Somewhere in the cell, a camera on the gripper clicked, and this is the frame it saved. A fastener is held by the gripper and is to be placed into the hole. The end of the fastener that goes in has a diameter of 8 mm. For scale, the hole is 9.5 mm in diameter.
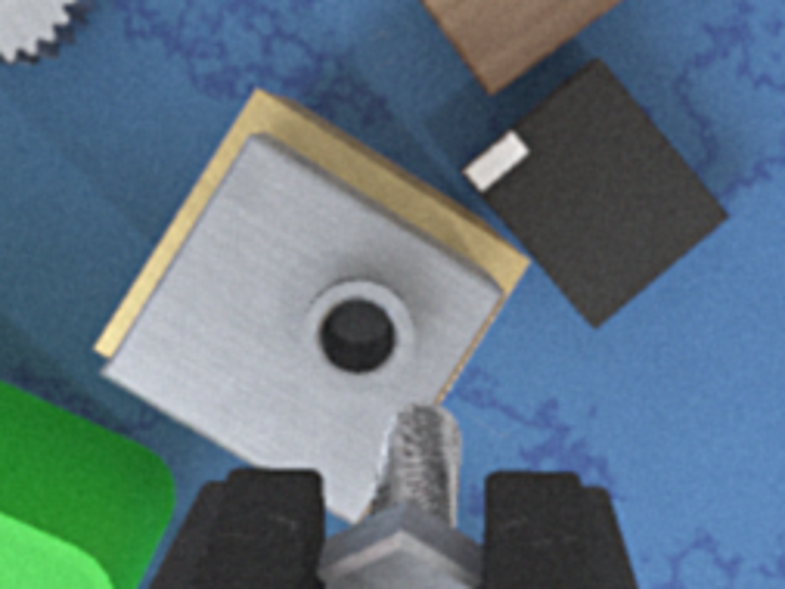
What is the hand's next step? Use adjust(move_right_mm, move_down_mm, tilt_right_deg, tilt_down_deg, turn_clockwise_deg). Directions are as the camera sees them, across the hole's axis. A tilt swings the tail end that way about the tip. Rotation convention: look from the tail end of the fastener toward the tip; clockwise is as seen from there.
adjust(-7.1, -6.4, 4, -5, 0)
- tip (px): (424, 436)
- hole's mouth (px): (358, 337)
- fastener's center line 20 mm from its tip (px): (414, 502)
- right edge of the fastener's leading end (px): (460, 437)
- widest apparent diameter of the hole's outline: 77 px
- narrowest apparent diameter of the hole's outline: 75 px
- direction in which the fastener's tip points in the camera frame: [0.01, -0.19, 0.98]

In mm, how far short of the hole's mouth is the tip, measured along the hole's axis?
Hard to tell from nearly end-on: probably 22 to 41 mm. A side view would settle it.
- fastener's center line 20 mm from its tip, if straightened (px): (431, 482)
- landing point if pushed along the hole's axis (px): (415, 387)
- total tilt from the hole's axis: 7.1°
